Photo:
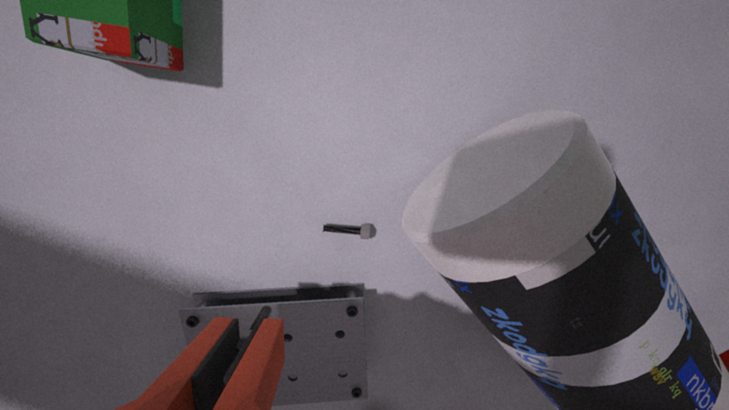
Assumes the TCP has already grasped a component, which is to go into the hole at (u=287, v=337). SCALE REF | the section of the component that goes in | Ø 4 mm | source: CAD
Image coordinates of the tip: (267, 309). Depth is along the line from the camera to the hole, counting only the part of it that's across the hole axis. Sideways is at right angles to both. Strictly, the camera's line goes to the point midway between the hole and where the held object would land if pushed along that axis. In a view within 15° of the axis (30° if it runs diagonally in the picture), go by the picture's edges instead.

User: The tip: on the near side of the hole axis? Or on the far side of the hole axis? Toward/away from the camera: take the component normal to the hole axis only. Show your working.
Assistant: Tip at (267, 309), hole at (287, 337)
Gap along the axis ≈ 10.1 mm
Pushed straight in, it lands at (273, 295)
Its miss has a component of 37.5 px to the near side
Scale that way ≈ 1.93 px/mm
Offset = 37.5 / 1.93 = 19.4 mm
Final answer: Near side
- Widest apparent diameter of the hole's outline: 10 px
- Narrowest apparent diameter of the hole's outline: 8 px
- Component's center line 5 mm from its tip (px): (262, 317)
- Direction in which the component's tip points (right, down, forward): [0.00, -0.22, 0.98]
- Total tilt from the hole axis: 5°
